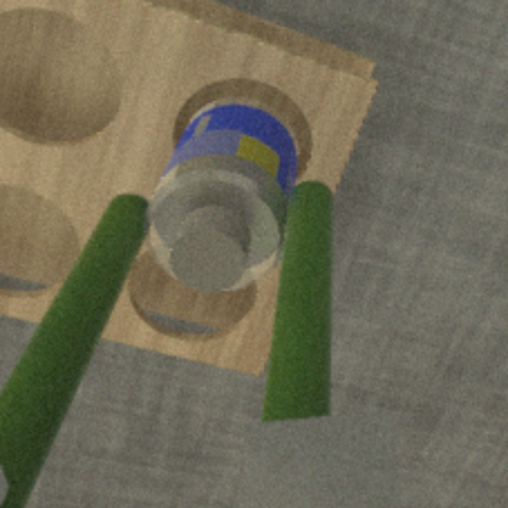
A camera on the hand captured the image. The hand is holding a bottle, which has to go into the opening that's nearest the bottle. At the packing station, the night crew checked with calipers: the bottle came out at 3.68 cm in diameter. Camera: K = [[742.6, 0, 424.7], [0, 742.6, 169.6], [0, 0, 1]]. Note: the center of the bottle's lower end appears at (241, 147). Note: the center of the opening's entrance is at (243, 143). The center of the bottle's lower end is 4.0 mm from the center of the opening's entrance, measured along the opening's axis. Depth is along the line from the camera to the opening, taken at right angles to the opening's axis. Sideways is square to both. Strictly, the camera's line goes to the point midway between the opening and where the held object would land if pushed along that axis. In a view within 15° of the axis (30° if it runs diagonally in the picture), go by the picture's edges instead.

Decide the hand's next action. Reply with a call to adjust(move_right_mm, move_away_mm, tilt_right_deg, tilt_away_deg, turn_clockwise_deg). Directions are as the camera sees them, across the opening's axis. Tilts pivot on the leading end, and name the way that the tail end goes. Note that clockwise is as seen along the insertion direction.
adjust(0.1, 0.2, 0, 0, 0)

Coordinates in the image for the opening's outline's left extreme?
(174, 123)

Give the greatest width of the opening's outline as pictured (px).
140 px

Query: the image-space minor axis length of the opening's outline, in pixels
123 px

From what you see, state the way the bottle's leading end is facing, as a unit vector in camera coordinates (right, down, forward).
[-0.10, -0.43, 0.90]

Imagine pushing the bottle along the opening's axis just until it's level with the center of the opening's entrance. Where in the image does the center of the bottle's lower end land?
(243, 142)

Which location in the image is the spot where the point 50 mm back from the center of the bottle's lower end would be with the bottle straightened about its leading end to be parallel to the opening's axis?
(219, 224)
